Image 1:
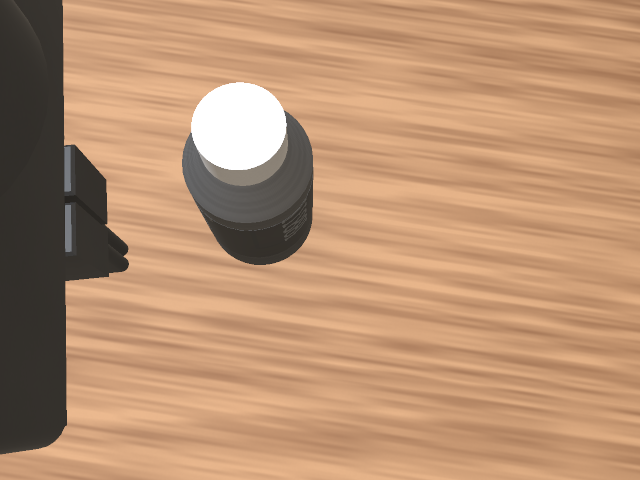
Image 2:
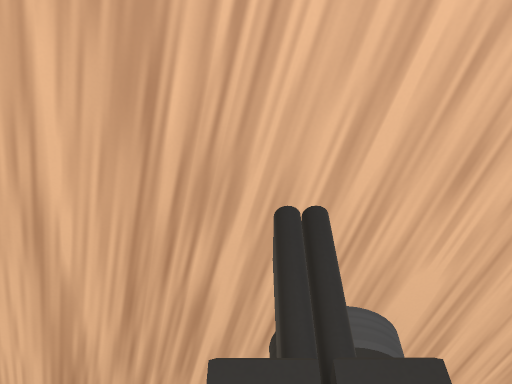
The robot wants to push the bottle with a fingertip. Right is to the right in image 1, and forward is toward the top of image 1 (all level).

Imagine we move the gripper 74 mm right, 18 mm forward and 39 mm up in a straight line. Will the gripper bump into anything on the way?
Yes.
